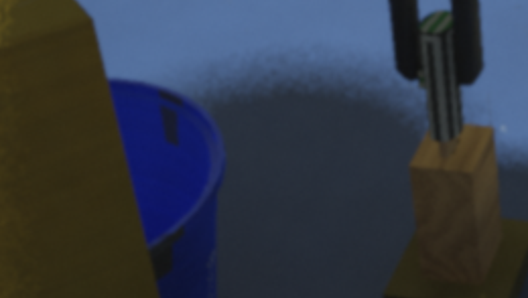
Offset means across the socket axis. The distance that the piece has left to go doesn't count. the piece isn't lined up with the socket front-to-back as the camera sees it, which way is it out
forward, toward the camera
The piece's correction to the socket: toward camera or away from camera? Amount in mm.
Away from camera, 2.0 mm.
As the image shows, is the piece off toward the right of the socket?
No
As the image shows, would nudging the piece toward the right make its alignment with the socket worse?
No
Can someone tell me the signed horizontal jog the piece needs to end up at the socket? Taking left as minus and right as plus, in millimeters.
+0.7 mm
